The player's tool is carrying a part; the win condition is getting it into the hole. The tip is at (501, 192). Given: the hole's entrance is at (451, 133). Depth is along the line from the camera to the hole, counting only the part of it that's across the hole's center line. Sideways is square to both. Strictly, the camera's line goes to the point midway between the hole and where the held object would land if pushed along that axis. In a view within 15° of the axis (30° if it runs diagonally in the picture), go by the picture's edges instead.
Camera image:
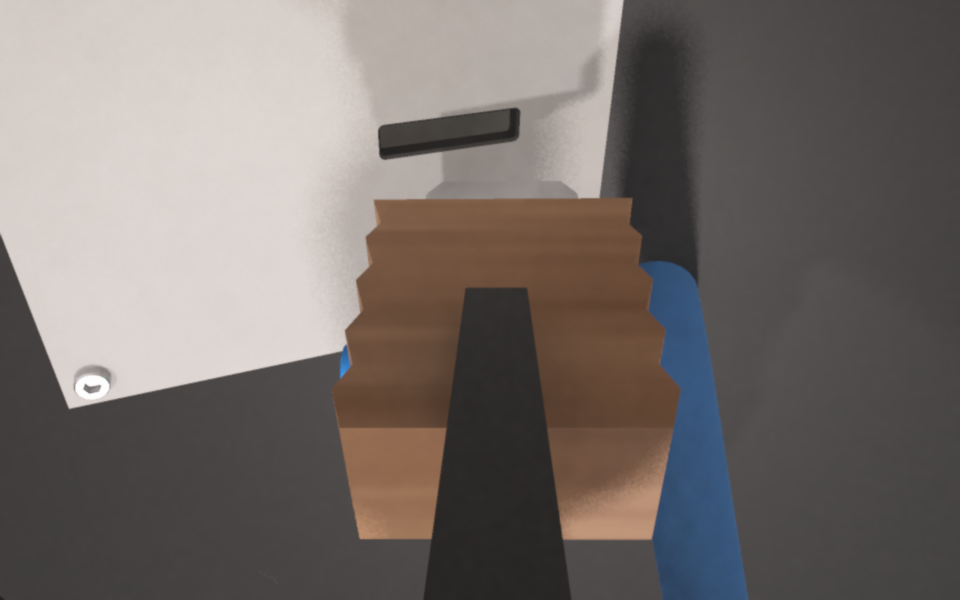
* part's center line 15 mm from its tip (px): (502, 239)
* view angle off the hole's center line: 31°
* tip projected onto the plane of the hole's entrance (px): (476, 160)
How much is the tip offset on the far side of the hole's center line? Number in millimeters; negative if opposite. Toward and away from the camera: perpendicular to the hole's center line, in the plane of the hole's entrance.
8
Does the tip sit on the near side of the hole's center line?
no
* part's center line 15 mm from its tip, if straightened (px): (534, 234)
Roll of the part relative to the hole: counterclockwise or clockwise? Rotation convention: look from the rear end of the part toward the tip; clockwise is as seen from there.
counterclockwise
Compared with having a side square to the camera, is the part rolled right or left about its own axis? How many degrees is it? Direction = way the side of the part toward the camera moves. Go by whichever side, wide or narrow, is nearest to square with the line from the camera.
right, 1°
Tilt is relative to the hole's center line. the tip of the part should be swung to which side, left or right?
left
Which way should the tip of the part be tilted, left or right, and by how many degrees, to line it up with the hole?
Left, 18 degrees
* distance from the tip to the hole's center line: 8 mm
